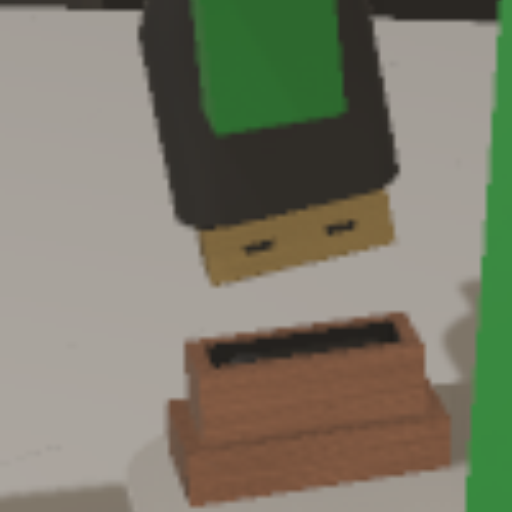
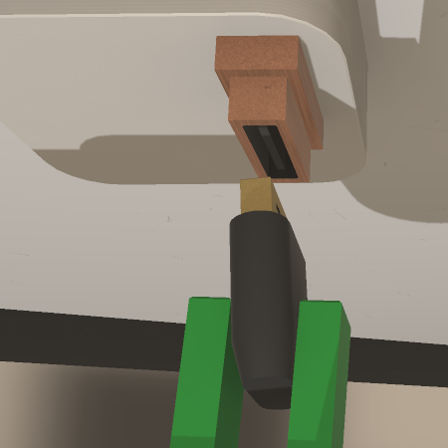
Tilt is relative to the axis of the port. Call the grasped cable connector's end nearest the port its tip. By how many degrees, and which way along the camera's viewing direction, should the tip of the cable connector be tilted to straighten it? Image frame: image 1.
4° away from the camera

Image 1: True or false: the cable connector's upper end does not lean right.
true

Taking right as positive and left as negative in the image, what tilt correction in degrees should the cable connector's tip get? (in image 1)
-8°
